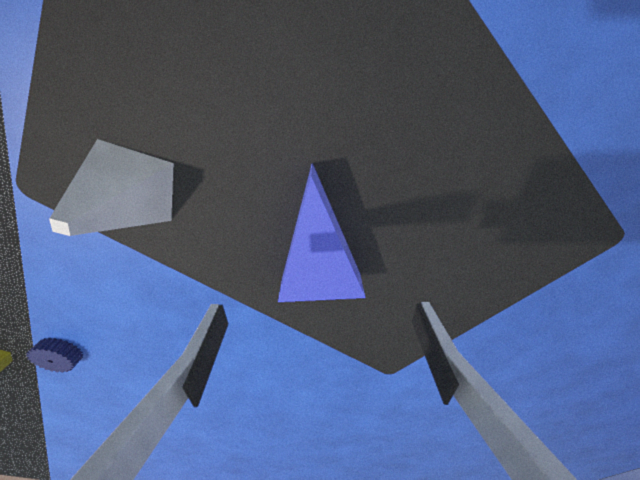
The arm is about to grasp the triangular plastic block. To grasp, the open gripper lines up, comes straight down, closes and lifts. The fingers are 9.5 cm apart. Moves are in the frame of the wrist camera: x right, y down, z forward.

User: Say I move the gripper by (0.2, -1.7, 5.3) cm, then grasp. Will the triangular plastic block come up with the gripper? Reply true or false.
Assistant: false
